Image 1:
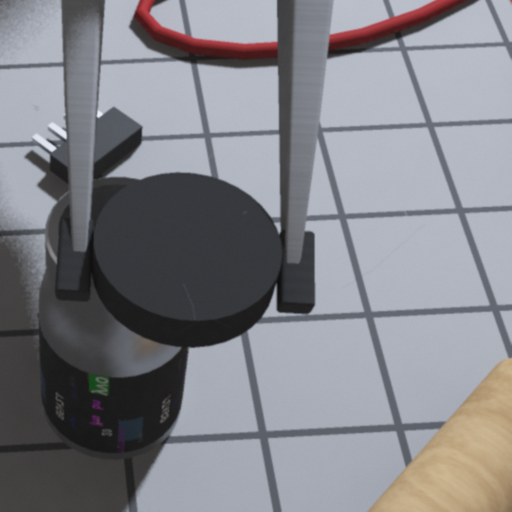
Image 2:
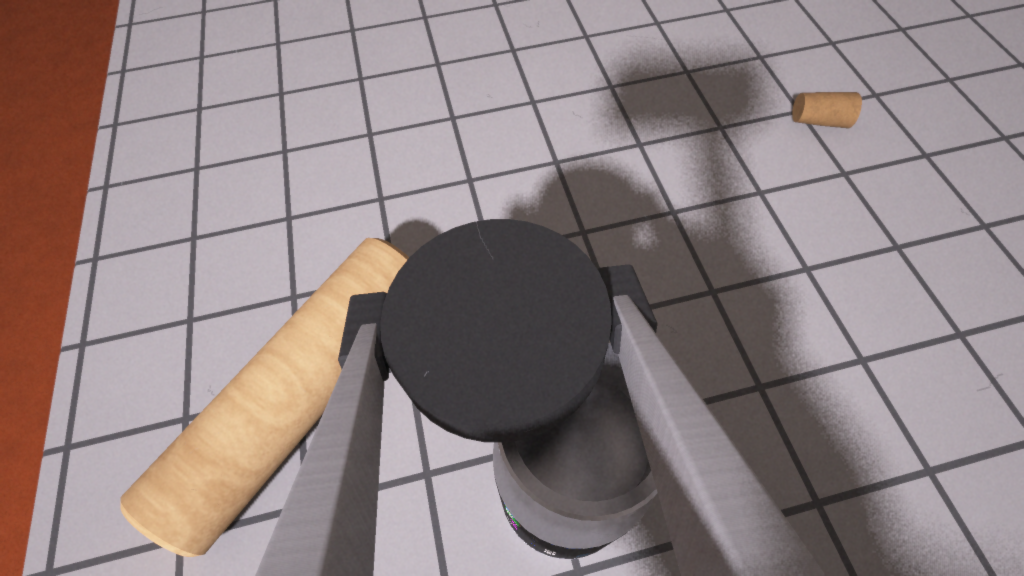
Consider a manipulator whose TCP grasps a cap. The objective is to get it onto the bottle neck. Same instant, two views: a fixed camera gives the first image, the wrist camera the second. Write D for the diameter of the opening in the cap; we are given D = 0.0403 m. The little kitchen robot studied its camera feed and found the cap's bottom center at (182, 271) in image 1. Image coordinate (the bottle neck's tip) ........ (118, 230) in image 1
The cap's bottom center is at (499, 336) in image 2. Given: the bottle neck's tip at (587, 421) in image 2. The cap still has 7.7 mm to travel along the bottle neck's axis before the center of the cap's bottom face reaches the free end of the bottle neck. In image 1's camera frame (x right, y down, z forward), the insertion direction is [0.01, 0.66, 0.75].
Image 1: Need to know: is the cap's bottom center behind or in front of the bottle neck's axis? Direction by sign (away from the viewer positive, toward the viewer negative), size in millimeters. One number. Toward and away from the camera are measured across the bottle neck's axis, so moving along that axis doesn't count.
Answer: -17.6
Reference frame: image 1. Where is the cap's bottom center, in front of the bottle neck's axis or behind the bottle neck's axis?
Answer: in front
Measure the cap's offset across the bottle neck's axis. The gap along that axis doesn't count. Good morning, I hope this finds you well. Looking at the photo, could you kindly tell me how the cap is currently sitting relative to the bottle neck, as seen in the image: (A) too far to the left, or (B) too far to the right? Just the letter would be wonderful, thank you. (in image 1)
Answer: B
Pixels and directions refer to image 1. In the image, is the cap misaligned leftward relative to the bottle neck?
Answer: No
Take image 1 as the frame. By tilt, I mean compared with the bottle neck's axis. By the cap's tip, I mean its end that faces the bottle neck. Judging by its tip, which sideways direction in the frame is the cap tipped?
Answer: Left
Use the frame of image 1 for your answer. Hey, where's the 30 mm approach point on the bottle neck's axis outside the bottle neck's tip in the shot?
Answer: (122, 151)
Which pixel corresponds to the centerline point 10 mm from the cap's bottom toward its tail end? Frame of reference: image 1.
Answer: (187, 246)
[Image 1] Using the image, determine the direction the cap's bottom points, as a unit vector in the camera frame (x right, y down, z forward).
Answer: [-0.02, 0.66, 0.75]
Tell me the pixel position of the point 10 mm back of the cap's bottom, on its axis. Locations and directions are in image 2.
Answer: (495, 315)
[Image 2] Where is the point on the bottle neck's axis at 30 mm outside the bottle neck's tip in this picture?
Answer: (605, 369)
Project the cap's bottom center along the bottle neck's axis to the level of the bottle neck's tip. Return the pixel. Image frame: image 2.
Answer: (501, 350)
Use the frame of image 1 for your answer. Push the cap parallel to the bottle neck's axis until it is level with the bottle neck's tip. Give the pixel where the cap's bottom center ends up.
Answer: (180, 290)
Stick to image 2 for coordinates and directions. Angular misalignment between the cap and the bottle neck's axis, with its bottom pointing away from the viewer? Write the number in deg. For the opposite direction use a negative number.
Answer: 0
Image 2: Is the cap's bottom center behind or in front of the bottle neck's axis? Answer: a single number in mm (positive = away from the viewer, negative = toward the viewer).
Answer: 14.3
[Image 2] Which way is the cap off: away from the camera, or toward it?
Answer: away
